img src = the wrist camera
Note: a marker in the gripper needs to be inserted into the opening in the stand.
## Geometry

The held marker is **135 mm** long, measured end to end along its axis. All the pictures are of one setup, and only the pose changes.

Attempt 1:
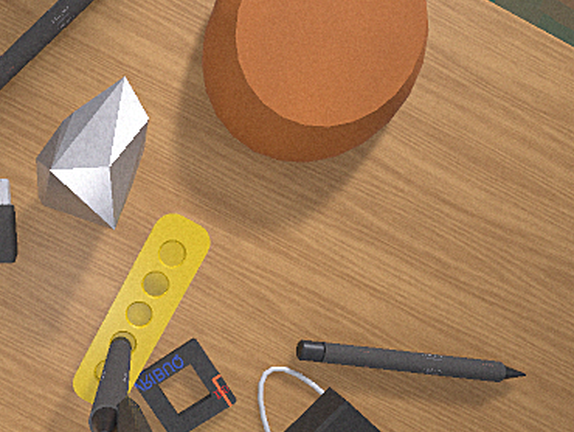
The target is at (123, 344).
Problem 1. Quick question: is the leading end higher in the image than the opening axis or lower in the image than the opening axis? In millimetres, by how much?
1.1 mm lower
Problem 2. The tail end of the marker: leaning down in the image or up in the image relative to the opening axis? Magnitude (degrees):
0°

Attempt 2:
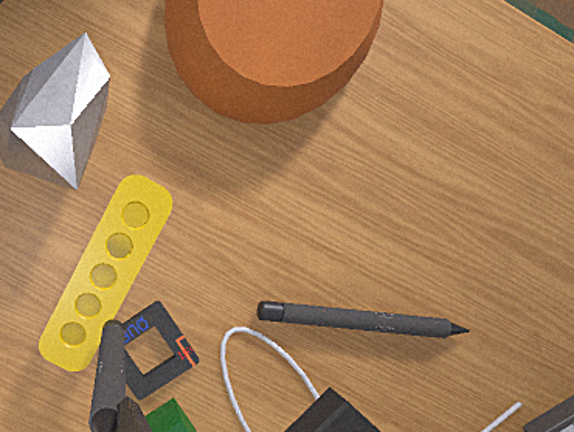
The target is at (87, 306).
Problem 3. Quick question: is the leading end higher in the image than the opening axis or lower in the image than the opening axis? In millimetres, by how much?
11.8 mm lower
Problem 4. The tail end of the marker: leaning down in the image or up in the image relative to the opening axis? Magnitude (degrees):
2° down

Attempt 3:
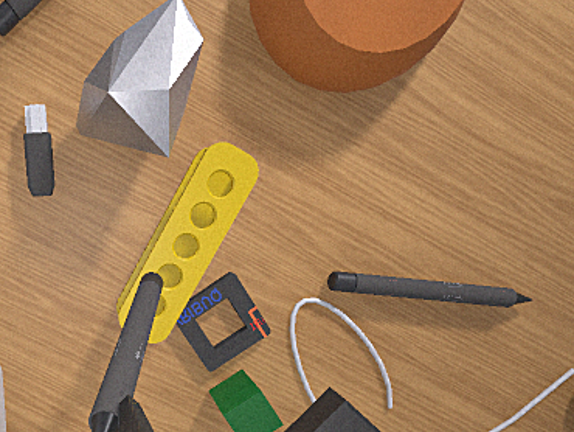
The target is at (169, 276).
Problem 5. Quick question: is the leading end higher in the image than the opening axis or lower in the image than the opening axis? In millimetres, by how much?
0.1 mm lower
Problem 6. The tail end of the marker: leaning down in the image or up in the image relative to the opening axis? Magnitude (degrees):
14° down
